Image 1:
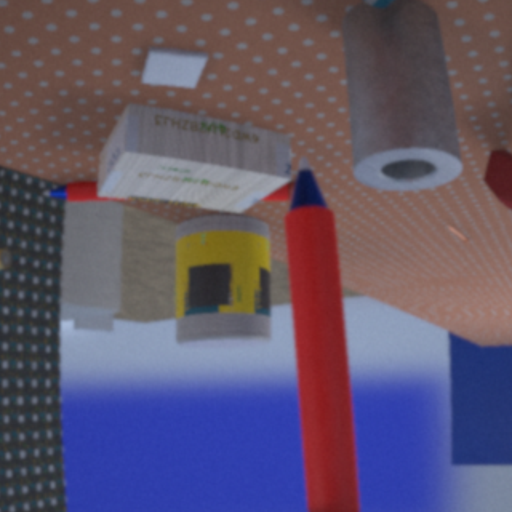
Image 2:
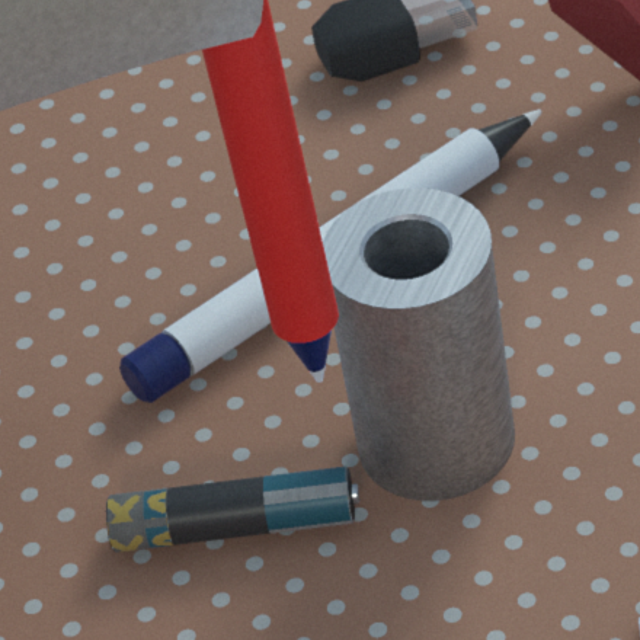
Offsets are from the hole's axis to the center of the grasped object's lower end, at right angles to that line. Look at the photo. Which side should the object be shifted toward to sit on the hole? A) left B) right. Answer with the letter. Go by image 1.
B
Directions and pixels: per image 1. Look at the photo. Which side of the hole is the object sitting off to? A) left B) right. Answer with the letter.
A
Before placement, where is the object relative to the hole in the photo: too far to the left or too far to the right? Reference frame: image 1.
It's too far to the left.
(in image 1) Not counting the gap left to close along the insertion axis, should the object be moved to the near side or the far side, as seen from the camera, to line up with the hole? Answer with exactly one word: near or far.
far
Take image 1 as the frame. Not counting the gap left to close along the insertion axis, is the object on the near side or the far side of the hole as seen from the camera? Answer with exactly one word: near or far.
near
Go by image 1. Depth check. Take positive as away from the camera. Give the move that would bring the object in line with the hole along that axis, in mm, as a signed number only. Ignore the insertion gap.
+31.4
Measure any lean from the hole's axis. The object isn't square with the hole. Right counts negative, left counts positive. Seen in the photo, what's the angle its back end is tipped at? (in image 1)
-3°
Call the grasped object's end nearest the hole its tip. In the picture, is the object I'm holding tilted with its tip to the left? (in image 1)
Yes
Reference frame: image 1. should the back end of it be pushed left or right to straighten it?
left
